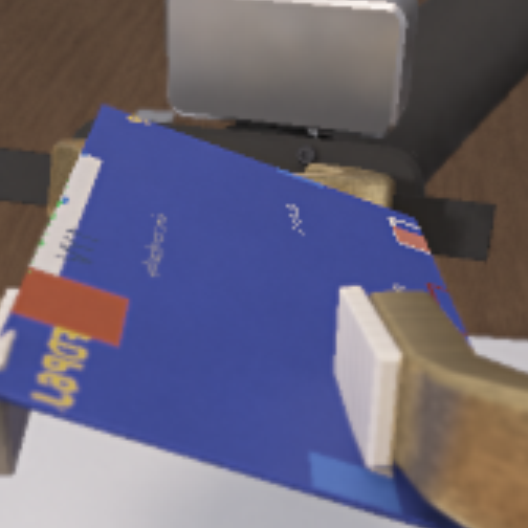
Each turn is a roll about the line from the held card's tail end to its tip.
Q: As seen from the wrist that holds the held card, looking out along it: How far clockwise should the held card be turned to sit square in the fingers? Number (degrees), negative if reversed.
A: -19

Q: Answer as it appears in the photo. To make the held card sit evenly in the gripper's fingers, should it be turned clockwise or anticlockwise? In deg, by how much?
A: 19° anticlockwise

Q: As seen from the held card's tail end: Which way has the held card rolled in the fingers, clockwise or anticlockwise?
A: Clockwise

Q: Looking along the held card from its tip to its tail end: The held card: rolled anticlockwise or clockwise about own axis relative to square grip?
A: Anticlockwise
